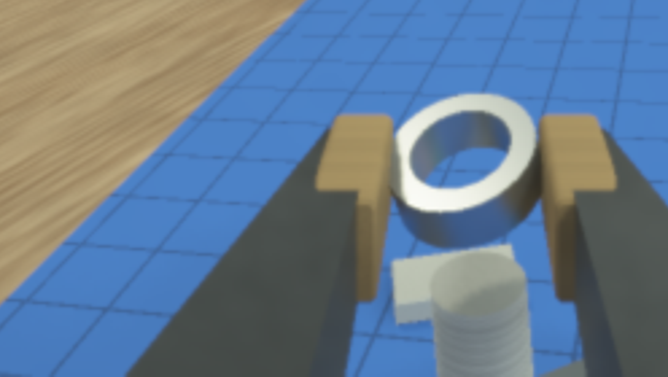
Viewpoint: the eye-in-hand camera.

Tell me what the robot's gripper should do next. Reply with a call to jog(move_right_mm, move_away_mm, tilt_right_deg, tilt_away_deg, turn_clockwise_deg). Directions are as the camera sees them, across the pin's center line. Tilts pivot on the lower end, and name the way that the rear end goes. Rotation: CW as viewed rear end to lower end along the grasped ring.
jog(-0.2, 0.7, 10, 13, 0)
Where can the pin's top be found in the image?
(477, 282)
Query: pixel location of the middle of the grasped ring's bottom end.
(471, 187)
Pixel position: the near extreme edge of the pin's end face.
(480, 315)
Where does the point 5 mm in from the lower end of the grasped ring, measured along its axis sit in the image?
(462, 157)
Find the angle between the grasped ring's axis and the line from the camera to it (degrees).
47
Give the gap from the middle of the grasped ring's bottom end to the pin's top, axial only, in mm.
14.0
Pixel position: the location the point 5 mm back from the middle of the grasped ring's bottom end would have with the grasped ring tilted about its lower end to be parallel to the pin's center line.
(468, 151)
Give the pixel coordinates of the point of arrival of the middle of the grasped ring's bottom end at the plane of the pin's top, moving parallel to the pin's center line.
(479, 285)
